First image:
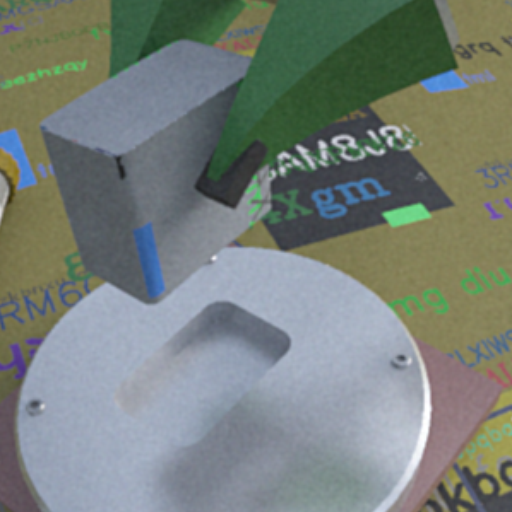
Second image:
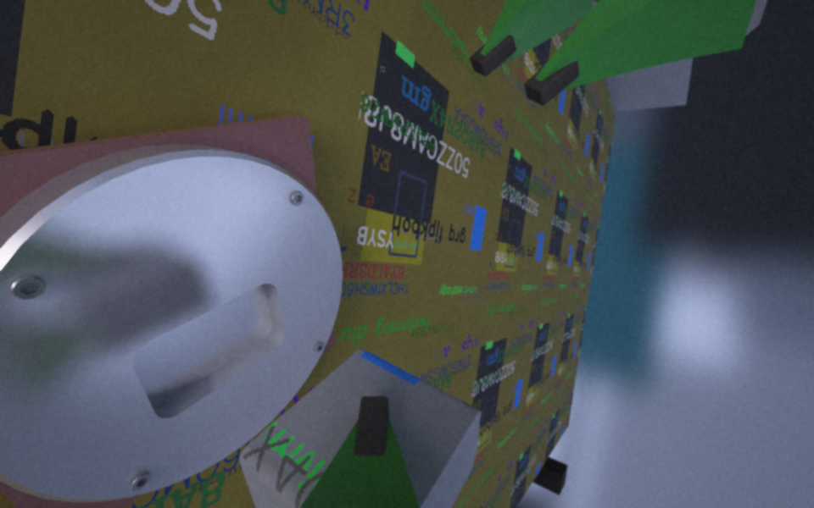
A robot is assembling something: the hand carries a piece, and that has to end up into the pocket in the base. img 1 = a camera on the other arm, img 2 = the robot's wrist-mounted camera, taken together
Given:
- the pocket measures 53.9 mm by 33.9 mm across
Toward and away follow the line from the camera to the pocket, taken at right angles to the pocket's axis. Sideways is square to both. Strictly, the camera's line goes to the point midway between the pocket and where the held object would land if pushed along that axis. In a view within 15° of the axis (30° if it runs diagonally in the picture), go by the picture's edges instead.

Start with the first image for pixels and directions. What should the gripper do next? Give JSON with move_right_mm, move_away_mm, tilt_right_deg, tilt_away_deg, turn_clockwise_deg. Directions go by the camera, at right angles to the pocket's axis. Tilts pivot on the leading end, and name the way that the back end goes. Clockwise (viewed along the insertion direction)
{"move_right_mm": 0.3, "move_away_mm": -2.0, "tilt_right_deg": 0, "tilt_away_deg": 0, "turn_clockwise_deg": 0}
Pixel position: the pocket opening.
[203, 368]
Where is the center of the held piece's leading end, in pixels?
[178, 233]
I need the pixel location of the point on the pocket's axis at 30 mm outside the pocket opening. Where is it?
[191, 300]
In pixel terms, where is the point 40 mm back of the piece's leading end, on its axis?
[154, 101]
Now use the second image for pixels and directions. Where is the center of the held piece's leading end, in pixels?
[316, 421]
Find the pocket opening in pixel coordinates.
[222, 345]
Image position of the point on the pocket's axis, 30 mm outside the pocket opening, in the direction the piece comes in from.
[271, 381]
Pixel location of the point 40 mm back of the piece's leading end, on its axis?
[426, 501]
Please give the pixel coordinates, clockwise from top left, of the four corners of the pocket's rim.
[126, 353], [274, 278], [287, 341], [161, 426]
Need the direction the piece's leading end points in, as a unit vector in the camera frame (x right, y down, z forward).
[-0.82, -0.27, 0.51]
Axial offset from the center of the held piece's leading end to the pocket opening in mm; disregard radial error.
52.9 mm
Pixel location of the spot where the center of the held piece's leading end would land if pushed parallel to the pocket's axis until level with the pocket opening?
[221, 350]
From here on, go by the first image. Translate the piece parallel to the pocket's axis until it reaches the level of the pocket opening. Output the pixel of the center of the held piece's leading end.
[201, 363]
